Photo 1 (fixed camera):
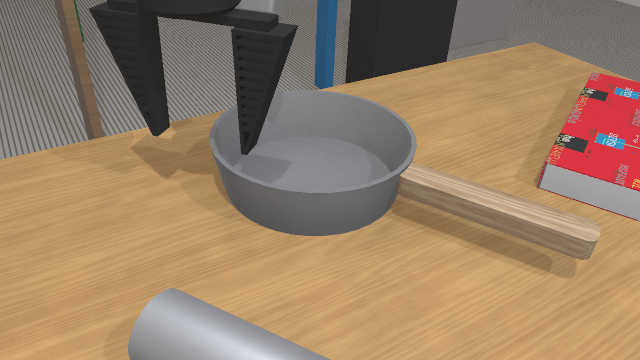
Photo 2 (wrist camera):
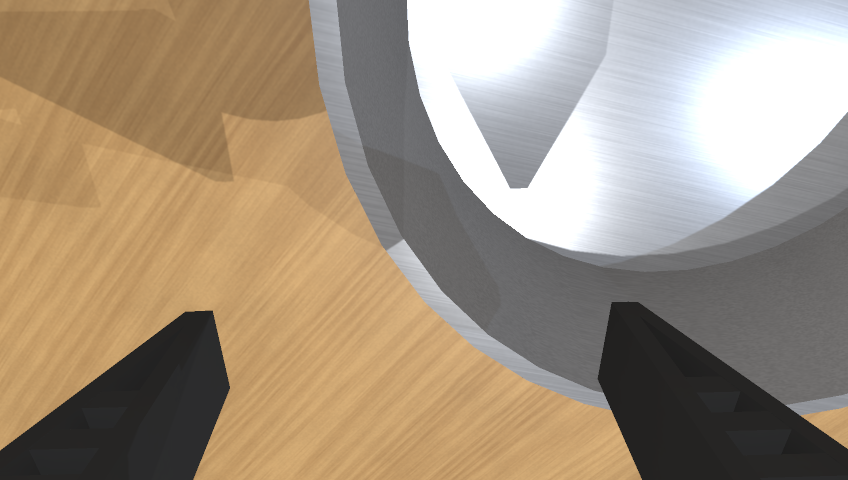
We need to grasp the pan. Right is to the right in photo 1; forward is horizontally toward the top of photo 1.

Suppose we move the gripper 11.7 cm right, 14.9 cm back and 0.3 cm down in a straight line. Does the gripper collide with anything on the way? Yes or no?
No
